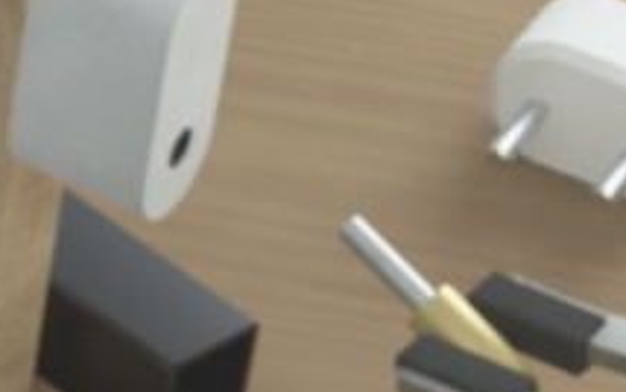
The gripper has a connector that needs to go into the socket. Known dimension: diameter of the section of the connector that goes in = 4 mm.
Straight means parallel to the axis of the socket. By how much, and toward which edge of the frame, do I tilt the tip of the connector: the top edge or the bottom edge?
19° toward the bottom edge
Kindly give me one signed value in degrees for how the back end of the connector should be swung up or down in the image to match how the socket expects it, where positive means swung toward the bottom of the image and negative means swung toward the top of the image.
-19°
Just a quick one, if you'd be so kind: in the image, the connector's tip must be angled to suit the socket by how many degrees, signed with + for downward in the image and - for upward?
+19°
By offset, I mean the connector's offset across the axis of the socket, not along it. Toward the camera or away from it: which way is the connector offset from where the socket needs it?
Away
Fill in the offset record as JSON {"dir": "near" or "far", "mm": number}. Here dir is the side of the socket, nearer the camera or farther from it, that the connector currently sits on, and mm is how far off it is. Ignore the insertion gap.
{"dir": "far", "mm": 16.1}
